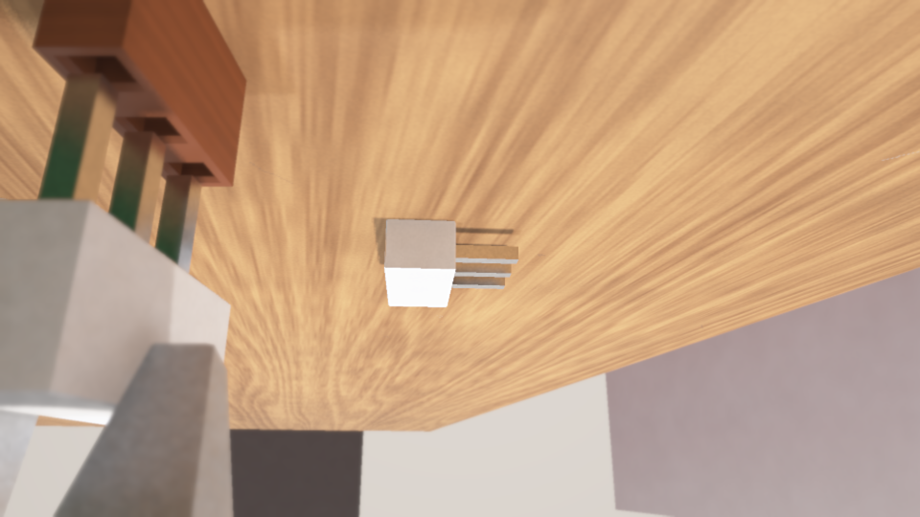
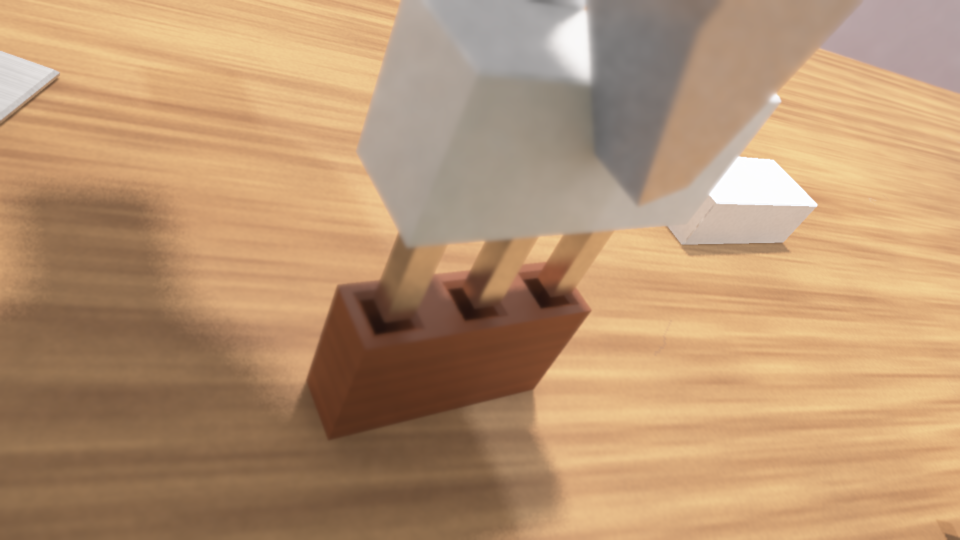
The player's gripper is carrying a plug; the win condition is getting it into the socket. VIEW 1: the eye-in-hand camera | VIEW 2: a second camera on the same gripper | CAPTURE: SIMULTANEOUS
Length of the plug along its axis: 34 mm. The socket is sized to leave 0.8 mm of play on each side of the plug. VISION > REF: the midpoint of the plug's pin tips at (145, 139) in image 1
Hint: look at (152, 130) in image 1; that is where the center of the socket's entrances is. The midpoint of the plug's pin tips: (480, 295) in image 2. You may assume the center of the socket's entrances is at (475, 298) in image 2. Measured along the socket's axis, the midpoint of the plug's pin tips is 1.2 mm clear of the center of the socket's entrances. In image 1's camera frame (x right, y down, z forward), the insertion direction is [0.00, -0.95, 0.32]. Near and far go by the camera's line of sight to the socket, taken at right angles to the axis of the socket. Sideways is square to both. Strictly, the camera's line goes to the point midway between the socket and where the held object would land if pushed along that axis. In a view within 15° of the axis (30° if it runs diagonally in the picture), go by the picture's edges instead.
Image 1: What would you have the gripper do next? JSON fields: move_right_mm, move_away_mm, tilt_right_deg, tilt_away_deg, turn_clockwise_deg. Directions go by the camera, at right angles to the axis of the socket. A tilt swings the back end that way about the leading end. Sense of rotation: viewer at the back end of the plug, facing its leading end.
{"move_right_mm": 0.5, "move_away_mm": -0.2, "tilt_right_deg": 0, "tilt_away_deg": 0, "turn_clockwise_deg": 0}
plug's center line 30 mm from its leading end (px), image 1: (101, 374)
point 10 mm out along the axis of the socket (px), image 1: (139, 201)
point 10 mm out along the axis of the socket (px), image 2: (505, 242)
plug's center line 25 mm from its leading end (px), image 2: (570, 130)
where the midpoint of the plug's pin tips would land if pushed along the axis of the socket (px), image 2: (477, 302)
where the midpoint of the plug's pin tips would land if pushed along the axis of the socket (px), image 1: (147, 130)
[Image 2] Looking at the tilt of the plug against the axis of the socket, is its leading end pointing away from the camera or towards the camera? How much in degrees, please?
away, 0.1°
